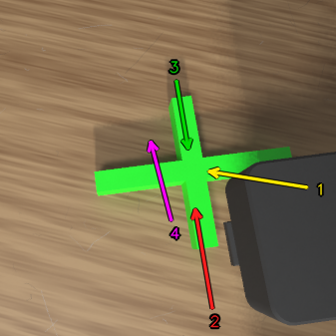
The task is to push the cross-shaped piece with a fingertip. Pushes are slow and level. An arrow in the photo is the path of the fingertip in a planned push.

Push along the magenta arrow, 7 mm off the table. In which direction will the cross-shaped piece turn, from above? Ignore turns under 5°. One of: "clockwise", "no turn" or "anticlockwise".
clockwise
